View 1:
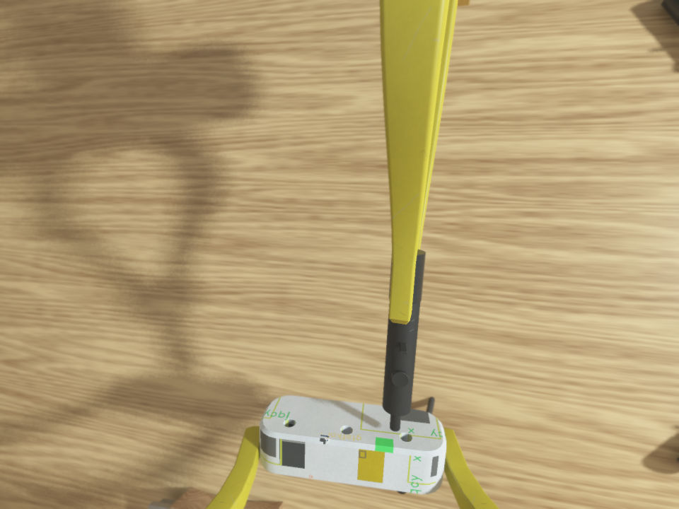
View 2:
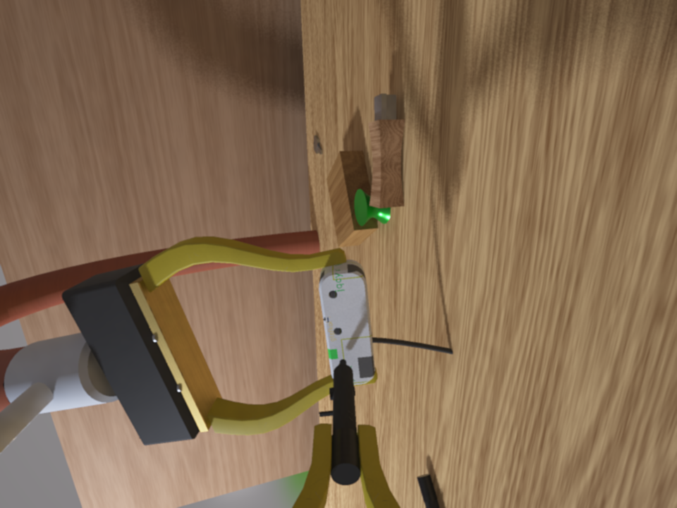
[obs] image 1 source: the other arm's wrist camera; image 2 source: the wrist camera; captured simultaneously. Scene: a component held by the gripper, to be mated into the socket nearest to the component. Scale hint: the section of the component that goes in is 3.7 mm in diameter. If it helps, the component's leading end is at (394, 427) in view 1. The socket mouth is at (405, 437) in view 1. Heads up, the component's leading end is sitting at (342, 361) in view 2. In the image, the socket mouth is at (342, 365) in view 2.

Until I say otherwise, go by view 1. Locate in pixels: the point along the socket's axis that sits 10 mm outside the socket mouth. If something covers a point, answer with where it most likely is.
(408, 412)
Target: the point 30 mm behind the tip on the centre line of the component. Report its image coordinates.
(400, 349)
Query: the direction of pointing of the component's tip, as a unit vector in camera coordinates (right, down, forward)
[-0.03, 0.97, 0.22]
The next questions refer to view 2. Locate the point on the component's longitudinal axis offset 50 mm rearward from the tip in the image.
(344, 442)
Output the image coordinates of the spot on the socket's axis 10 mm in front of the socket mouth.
(342, 377)
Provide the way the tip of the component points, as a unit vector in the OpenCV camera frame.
[0.00, -0.32, 0.95]
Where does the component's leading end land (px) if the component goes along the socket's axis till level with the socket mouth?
(342, 358)
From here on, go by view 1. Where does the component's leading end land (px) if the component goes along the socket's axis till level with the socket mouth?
(394, 434)
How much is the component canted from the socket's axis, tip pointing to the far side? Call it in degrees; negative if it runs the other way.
0
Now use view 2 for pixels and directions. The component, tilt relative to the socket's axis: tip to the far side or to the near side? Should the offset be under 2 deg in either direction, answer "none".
none
